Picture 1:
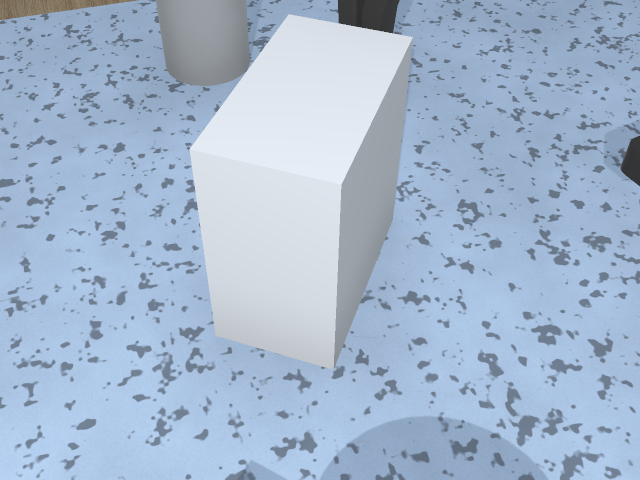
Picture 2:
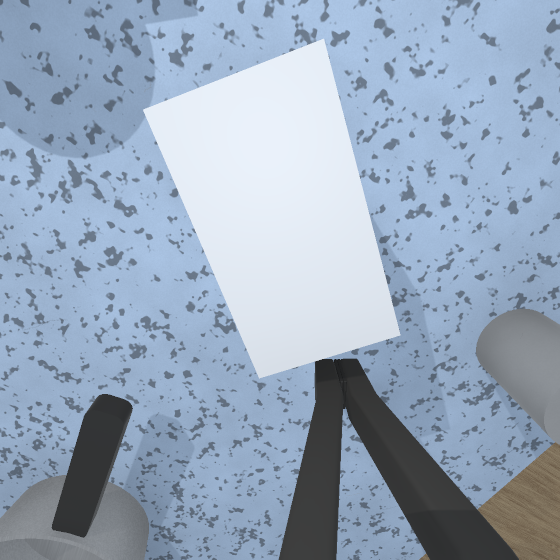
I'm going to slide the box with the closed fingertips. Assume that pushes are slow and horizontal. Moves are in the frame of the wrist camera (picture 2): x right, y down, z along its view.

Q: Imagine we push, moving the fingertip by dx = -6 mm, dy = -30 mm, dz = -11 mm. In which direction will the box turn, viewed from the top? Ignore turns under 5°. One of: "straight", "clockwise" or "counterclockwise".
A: straight

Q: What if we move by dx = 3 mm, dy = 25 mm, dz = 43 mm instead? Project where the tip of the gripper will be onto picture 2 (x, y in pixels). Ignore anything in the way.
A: (329, 396)

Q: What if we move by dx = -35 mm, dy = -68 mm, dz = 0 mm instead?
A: (258, 219)

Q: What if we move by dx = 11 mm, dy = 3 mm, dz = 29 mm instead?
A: (349, 363)

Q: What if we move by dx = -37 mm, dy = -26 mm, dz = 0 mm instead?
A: (253, 312)

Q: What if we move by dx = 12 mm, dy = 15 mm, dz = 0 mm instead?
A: (362, 406)

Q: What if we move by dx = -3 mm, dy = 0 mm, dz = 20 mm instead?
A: (324, 361)

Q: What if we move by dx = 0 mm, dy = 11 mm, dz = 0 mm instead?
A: (336, 395)

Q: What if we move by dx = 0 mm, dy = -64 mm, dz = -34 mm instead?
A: (351, 213)
